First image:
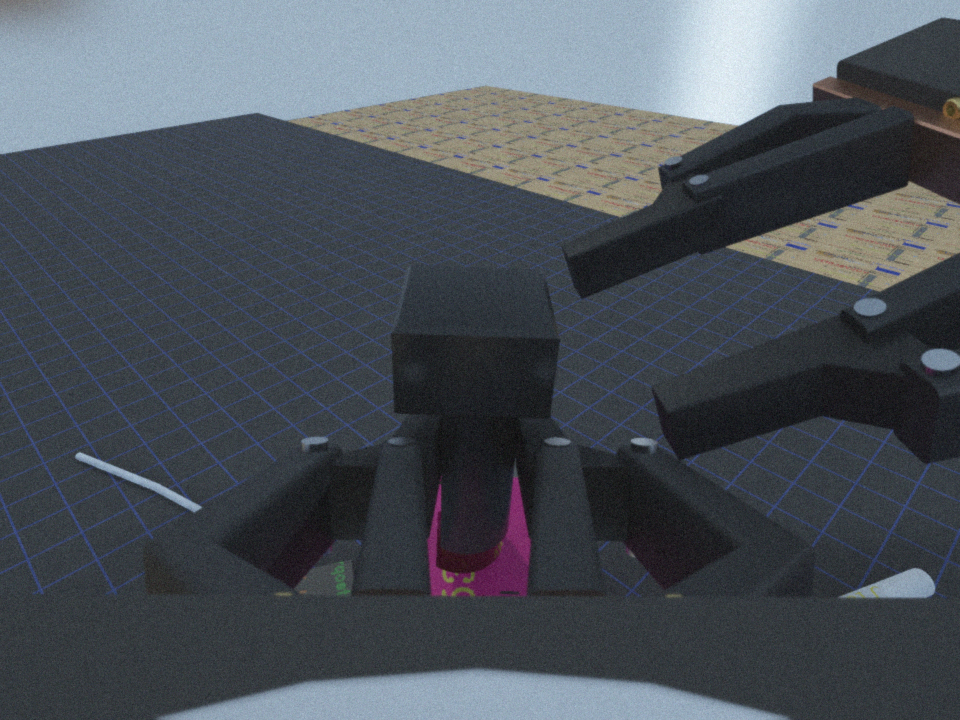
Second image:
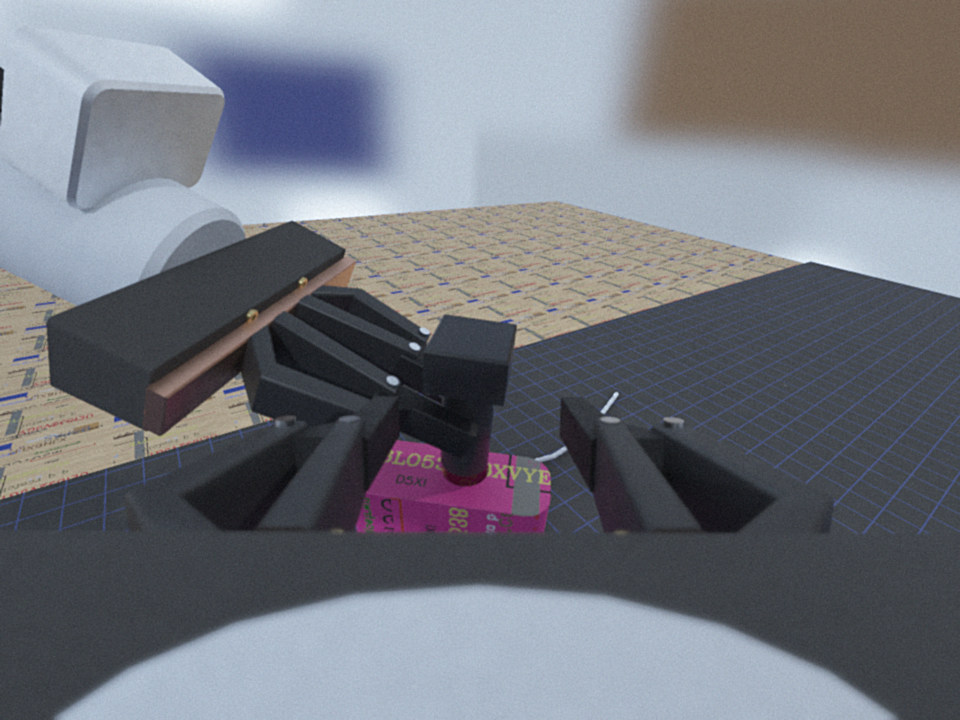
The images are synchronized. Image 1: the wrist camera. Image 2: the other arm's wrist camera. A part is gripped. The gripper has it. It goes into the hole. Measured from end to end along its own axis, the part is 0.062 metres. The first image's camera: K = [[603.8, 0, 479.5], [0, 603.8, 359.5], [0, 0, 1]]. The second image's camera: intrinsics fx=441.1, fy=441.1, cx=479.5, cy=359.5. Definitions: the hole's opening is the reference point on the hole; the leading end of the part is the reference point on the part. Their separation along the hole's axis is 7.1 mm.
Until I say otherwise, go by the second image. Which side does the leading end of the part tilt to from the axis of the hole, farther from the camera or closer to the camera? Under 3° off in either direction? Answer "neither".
neither
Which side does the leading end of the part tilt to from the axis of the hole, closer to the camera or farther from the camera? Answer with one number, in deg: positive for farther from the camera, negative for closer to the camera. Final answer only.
-1.0
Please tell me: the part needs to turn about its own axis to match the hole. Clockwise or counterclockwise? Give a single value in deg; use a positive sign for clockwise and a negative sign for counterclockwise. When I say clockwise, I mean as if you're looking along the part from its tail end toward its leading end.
-1.7
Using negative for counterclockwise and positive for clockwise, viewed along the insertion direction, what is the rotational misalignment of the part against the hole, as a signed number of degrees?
+1.7°
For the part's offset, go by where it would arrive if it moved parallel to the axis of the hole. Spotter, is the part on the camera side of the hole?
Yes
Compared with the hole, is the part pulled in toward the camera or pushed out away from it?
Pulled in
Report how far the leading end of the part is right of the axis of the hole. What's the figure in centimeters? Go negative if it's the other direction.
-0.06
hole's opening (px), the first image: (461, 538)
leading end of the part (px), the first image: (466, 520)
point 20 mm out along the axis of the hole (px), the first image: (465, 481)
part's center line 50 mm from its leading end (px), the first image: (473, 347)
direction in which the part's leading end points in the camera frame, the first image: [-0.04, 0.85, 0.52]
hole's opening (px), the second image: (465, 467)
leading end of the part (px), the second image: (464, 458)
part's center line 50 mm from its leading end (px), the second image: (471, 363)
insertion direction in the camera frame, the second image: [-0.04, 0.83, 0.55]
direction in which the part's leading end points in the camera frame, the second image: [-0.07, 0.84, 0.54]
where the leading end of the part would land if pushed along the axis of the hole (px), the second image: (464, 469)
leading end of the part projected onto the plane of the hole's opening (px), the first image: (465, 539)
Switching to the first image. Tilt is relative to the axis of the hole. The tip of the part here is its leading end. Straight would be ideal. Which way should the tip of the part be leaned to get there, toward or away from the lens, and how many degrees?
Away from the lens, 1.6°
